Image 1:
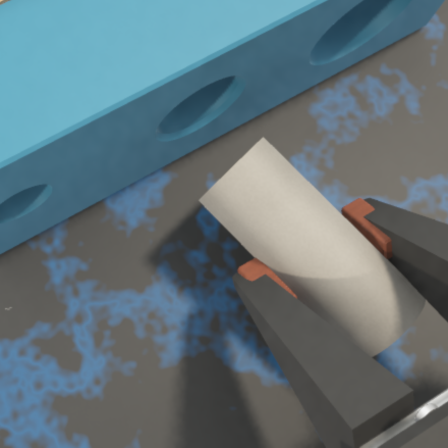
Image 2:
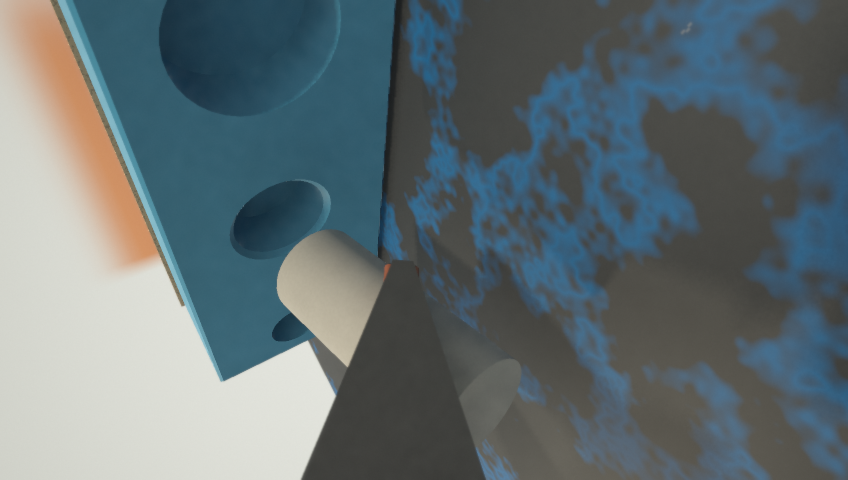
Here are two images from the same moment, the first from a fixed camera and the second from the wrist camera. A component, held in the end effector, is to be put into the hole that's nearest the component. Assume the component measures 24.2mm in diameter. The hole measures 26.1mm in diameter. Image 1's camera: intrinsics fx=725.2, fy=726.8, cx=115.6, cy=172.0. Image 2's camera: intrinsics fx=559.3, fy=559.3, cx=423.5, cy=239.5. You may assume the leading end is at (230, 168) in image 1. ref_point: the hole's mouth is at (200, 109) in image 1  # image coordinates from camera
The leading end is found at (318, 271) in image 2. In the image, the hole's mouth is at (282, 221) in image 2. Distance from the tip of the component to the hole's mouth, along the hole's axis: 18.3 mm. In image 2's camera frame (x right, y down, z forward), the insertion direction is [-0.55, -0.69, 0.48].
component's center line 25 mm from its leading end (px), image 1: (297, 236)
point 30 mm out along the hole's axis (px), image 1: (261, 200)
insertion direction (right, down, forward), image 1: [-0.49, -0.82, 0.30]
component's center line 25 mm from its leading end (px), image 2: (378, 322)
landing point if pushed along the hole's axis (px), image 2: (287, 223)
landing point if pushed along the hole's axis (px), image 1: (194, 114)
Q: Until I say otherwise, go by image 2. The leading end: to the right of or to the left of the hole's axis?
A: right
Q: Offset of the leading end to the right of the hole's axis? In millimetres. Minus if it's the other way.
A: 0.9
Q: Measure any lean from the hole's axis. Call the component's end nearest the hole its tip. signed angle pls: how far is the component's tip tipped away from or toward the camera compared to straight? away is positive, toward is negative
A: +12°
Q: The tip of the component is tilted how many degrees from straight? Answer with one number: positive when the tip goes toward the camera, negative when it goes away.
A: -12°
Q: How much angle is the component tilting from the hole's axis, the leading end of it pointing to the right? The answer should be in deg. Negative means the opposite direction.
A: -12
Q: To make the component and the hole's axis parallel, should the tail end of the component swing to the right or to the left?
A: left
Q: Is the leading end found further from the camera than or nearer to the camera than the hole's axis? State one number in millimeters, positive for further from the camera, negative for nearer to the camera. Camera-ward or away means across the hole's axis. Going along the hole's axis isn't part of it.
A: 2.1
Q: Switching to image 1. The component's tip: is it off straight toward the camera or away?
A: Toward, by 13°.
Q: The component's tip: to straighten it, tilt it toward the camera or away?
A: Away, by 13°.
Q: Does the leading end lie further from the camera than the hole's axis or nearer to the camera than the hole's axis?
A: further
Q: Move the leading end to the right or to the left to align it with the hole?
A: right
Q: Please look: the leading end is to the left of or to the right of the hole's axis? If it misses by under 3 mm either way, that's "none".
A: none
